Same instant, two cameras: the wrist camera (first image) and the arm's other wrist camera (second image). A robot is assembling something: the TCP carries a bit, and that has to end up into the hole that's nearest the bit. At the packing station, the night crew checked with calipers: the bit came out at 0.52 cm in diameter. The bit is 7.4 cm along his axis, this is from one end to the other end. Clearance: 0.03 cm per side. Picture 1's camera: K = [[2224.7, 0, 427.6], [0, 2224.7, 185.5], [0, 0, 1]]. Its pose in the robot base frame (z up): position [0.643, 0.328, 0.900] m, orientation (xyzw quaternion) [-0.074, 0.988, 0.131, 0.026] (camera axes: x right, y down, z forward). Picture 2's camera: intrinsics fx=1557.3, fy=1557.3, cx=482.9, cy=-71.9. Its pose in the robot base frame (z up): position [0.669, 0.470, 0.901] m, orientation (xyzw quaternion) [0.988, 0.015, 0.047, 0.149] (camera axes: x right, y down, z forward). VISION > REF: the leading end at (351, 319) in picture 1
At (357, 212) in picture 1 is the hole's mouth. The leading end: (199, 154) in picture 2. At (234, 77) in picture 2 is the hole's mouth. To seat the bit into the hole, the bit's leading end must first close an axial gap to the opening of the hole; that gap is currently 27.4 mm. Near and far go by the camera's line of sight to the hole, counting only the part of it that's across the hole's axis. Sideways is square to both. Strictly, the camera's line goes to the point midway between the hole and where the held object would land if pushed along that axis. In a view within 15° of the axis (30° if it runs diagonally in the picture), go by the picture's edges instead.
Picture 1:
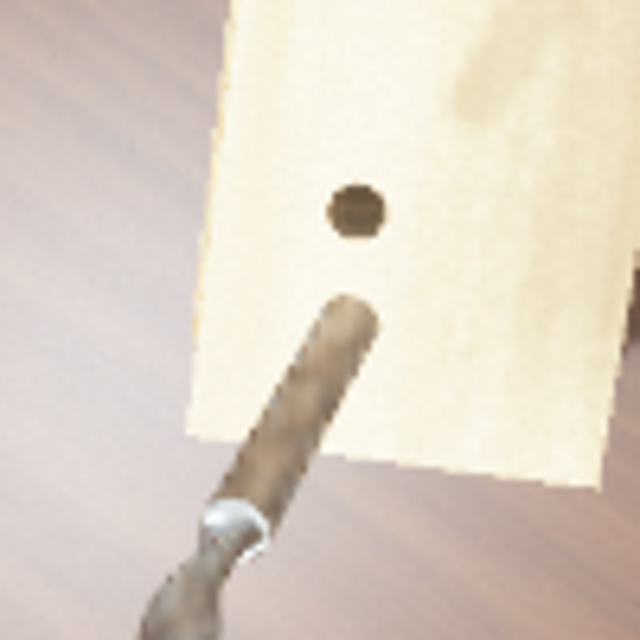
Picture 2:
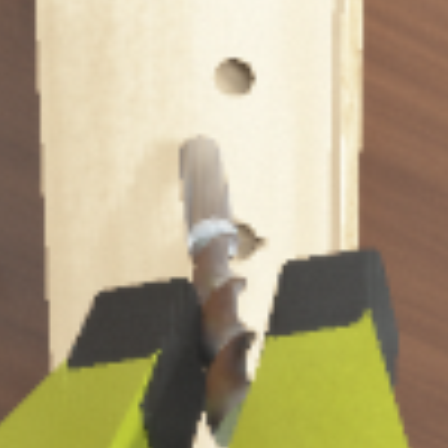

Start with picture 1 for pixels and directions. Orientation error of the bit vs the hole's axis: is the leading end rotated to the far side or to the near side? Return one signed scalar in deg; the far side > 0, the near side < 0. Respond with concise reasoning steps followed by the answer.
Leading end at (351, 319)
30 mm back along its center line: (246, 508)
If it were straight, that would be at (339, 459)
The difference has a component of 62.6 px to the far side
At about 13.19 px/mm, that's 62.6 / 13.19 = 4.7 mm
Its tail end leans asin(4.7 / 30) = 9° that way, so its leading end points to the near side
So: -9

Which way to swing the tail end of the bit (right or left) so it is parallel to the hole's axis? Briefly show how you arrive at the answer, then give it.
Leading end at (351, 319)
30 mm back along its center line: (246, 508)
If it were straight, that would be at (339, 459)
The difference has a component of 89.3 px left
At about 14.24 px/mm, that's 89.3 / 14.24 = 6.3 mm
Its tail end leans asin(6.3 / 30) = 12° that way, so its leading end points right
So: Right
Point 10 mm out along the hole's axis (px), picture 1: (354, 243)
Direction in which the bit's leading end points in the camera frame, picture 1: [0.22, -0.39, 0.89]
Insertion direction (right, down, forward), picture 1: [-0.01, -0.27, 0.96]
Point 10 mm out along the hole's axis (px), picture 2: (223, 106)
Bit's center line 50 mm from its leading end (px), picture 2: (222, 304)
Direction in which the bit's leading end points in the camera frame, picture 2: [-0.22, -0.13, 0.97]
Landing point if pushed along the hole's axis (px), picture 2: (232, 69)
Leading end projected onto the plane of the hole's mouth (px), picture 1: (358, 225)

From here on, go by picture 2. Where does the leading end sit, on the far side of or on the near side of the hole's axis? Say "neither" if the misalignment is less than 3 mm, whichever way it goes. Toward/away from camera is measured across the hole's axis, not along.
neither
